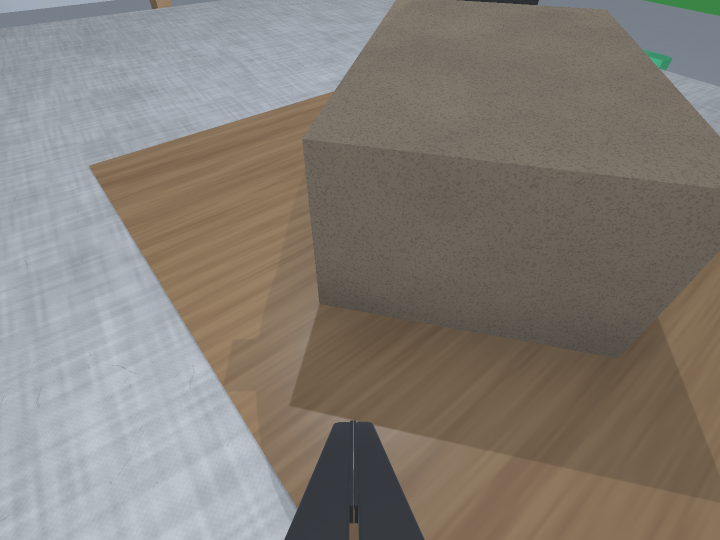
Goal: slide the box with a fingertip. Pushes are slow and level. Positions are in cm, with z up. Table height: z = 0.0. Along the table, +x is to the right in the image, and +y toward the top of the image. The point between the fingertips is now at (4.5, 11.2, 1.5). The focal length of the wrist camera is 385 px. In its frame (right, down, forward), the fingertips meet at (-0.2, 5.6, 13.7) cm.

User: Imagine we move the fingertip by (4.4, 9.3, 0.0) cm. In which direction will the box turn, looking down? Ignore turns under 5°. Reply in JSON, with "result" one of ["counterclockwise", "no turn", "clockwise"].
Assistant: {"result": "no turn"}
